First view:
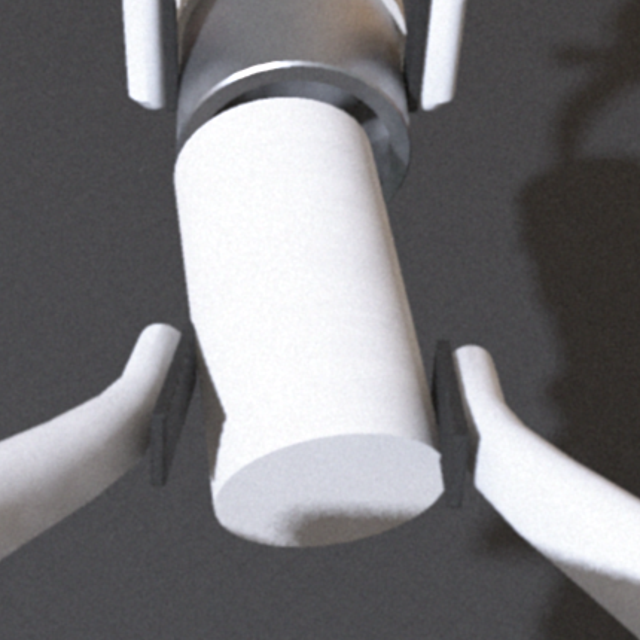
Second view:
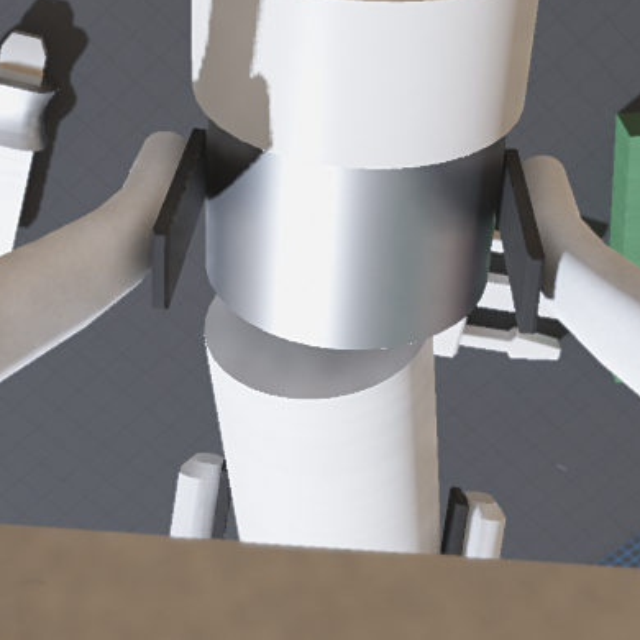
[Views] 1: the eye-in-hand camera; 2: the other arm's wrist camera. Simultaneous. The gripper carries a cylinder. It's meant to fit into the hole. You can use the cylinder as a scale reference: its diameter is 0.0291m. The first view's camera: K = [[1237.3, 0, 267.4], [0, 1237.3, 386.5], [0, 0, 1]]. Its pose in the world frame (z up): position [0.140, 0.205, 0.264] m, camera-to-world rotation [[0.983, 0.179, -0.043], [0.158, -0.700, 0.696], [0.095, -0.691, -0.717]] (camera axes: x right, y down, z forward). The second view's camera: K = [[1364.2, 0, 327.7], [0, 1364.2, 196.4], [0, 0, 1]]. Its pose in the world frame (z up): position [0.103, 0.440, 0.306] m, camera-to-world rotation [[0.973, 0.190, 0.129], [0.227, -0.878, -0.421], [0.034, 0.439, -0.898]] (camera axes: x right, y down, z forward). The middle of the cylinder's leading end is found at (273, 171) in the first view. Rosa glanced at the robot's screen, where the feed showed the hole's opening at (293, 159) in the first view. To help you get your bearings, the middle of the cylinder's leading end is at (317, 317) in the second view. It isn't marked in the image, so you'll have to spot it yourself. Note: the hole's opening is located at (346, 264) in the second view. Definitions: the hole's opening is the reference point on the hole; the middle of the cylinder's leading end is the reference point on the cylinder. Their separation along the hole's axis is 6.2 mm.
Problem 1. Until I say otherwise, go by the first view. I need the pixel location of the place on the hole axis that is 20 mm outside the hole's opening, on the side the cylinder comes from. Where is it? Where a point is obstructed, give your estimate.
(298, 255)

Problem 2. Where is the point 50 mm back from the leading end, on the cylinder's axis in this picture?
(327, 469)

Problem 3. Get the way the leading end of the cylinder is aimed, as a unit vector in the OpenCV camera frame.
[-0.13, -0.84, 0.53]

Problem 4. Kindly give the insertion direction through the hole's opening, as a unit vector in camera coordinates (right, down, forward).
[-0.02, -0.79, 0.62]

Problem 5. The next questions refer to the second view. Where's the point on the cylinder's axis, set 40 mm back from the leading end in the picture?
(339, 524)

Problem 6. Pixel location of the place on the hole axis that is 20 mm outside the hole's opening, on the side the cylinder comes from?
(338, 386)

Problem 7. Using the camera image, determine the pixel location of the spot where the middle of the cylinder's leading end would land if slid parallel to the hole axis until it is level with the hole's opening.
(320, 277)

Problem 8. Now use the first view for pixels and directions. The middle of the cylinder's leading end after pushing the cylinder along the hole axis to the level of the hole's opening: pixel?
(273, 143)

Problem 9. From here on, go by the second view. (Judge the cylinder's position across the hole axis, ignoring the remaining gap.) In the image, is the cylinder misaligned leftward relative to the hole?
Yes

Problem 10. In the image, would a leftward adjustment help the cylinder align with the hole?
No

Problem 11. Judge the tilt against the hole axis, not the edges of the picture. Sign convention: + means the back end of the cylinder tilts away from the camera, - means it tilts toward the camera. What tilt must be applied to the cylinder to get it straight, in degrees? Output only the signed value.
-5

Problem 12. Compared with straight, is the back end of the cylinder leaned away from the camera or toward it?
Away from the camera

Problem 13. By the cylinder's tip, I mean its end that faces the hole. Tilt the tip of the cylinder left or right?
Right

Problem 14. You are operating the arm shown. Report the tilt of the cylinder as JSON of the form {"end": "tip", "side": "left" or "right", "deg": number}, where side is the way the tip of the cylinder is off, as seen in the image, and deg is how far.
{"end": "tip", "side": "left", "deg": 7}

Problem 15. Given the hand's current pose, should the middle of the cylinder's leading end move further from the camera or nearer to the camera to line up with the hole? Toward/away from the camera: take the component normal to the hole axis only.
Further
